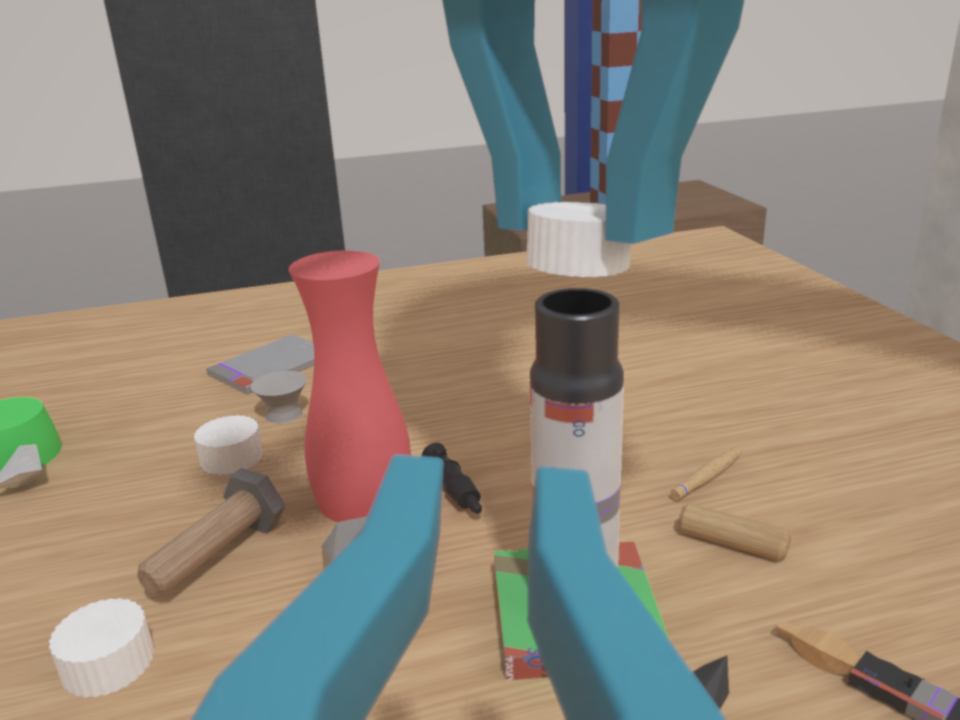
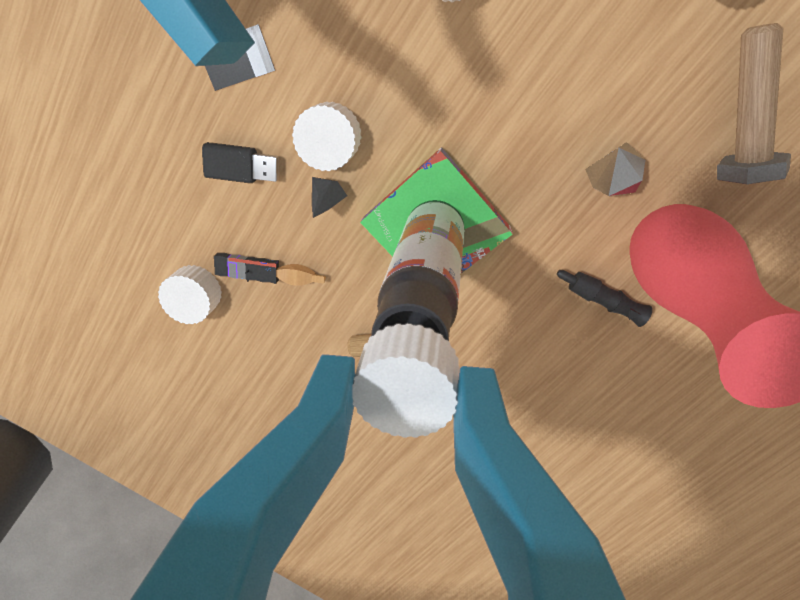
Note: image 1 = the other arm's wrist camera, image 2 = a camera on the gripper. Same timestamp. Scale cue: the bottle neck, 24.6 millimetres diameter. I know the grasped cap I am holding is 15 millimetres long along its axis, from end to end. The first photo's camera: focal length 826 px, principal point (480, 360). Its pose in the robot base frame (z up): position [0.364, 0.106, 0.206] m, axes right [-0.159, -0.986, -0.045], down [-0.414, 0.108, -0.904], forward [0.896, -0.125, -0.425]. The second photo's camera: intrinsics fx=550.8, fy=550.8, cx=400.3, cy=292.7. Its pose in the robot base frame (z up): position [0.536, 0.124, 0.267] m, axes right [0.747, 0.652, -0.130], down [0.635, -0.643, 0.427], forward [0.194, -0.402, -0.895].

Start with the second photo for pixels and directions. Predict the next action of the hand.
Tilt the grasped cap's back end 6 degrees toward the camera, pivoting on its leading end. Move the grasped cap 1.7 mm left and 2.0 mm toward the camera. Then slide it straight on.
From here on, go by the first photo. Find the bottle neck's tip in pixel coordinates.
(576, 301)
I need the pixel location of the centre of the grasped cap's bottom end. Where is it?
(577, 263)
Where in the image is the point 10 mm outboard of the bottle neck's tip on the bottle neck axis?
(577, 269)
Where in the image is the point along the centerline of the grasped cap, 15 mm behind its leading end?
(580, 211)
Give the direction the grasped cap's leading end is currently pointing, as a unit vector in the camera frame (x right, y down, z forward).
[-0.02, 0.94, 0.35]
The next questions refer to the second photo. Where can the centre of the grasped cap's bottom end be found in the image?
(409, 364)
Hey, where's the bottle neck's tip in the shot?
(409, 339)
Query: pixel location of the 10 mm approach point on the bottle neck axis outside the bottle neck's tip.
(405, 356)
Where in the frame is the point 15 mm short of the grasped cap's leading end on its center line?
(403, 398)
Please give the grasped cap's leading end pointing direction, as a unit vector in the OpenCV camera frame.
[0.13, -0.52, 0.85]
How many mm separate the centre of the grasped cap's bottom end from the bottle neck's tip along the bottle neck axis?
10.7 mm
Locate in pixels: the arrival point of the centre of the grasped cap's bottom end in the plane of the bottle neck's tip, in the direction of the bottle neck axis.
(413, 346)
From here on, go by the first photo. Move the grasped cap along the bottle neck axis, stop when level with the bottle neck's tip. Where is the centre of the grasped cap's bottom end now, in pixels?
(577, 298)
